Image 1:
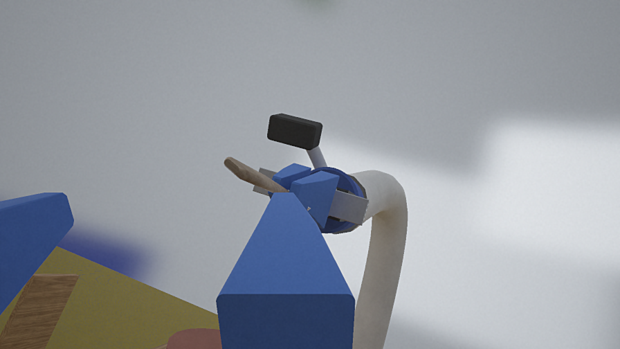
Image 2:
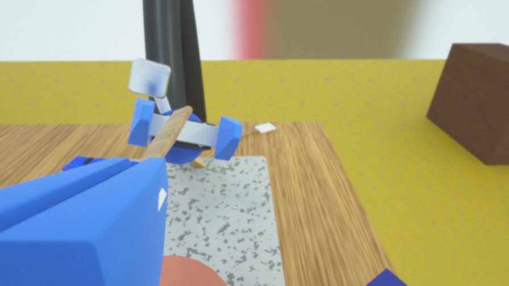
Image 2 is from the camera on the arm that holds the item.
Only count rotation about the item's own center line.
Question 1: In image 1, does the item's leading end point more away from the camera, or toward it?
toward
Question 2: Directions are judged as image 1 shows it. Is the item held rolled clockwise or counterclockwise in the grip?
clockwise
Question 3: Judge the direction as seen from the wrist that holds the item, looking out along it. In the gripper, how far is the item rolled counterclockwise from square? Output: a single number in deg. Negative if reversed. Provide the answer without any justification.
22
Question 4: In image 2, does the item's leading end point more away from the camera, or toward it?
away
